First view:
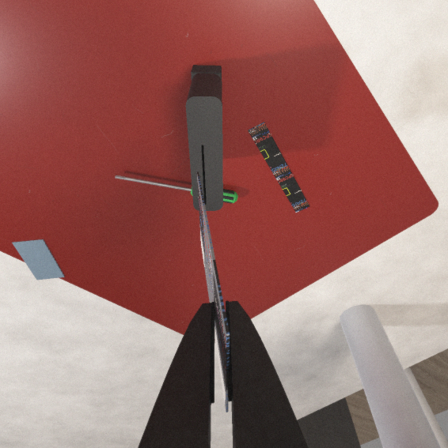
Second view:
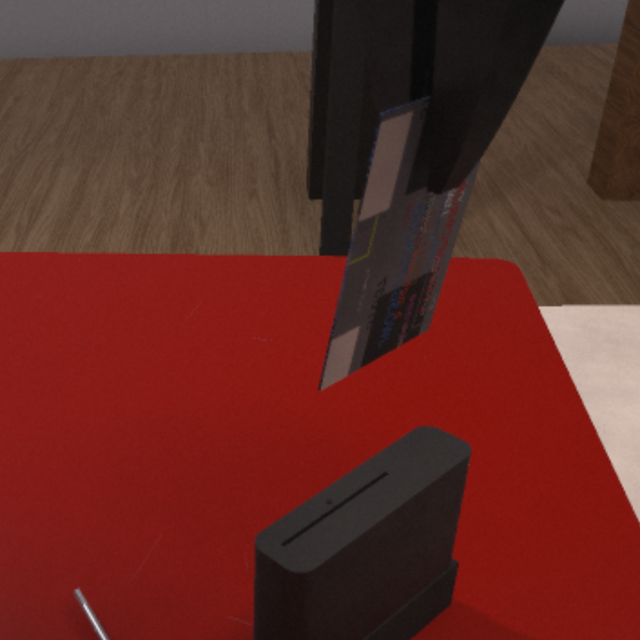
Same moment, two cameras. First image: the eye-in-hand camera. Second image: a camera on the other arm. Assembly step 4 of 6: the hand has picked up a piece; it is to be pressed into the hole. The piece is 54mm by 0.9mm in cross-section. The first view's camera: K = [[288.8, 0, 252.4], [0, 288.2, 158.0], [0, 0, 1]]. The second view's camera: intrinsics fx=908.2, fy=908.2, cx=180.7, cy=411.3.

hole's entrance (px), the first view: [203, 176]
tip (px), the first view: [199, 210]
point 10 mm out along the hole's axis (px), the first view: [203, 184]
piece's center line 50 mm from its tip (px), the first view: [212, 285]
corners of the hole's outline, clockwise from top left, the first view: [201, 145], [203, 145], [206, 203], [204, 203]
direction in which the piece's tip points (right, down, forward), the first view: [-0.26, -0.50, 0.82]
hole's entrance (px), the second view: [337, 507]
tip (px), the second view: [375, 358]
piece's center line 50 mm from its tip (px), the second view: [414, 217]
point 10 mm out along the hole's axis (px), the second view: [339, 484]
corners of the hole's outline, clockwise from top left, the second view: [282, 543], [384, 472], [387, 474], [285, 545]
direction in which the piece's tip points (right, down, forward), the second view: [-0.07, 0.75, 0.65]
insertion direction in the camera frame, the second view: [0.03, 0.82, 0.56]
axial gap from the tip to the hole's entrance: 54 mm
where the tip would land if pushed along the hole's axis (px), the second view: [362, 490]
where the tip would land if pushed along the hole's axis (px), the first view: [203, 161]
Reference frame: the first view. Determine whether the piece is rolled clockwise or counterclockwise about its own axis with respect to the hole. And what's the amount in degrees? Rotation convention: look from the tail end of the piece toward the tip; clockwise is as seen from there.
0°
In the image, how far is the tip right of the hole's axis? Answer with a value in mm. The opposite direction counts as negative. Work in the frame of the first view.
-1
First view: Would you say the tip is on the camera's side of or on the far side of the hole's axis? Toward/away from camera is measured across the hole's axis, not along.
camera's side
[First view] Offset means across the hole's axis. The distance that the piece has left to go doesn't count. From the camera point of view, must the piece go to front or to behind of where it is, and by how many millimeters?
To behind, 13 mm
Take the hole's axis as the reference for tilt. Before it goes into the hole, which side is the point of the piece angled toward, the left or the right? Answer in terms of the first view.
It's angled toward the left.
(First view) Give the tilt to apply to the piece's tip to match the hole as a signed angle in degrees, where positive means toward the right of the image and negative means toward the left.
+9°
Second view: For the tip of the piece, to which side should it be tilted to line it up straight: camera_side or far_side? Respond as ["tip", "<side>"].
["tip", "camera_side"]
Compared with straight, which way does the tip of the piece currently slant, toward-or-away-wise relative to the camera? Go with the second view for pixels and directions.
Away from the camera
